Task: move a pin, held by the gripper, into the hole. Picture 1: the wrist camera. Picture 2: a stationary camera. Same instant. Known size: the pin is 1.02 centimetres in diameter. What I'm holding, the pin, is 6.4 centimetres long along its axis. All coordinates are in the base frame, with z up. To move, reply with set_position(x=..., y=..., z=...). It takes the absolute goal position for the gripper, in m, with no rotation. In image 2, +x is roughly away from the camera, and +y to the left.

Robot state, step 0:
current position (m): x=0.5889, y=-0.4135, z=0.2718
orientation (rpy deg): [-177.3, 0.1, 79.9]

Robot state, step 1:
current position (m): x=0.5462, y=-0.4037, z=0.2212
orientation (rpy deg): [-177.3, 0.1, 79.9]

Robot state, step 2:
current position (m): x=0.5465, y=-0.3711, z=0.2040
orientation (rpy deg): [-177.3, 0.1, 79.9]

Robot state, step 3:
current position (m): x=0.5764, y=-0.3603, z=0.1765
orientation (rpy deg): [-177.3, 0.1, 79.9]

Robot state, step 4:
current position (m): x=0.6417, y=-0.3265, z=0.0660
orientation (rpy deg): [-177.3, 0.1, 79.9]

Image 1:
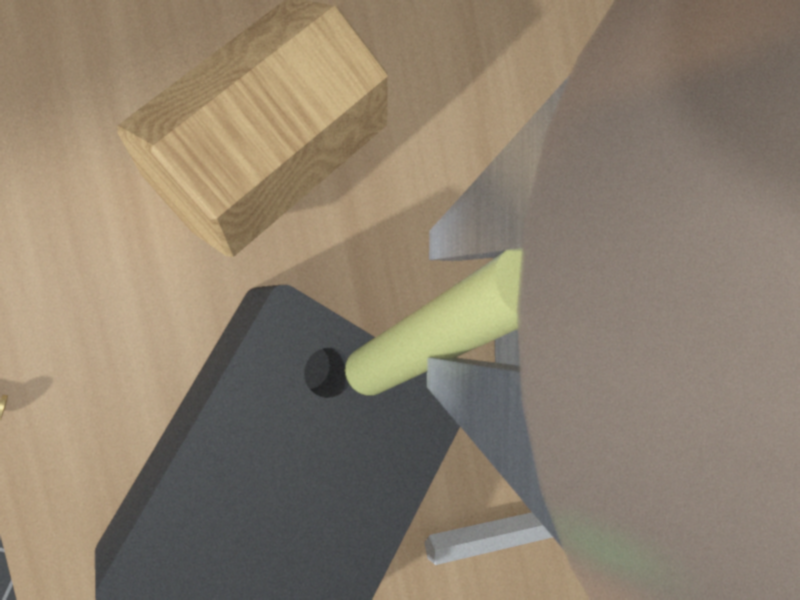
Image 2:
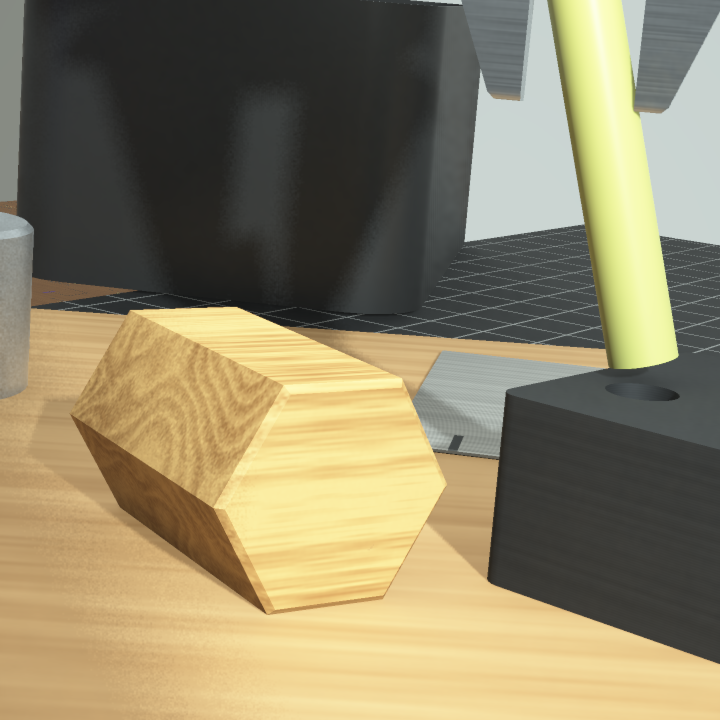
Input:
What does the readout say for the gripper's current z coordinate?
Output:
0.0660
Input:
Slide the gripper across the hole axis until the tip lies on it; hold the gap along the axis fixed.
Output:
set_position(x=0.6338, y=-0.3256, z=0.0660)
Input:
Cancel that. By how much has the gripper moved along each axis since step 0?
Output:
x=0.0528, y=0.0870, z=-0.2058
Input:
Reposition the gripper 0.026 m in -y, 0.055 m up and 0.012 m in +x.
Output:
set_position(x=0.6537, y=-0.3525, z=0.1210)
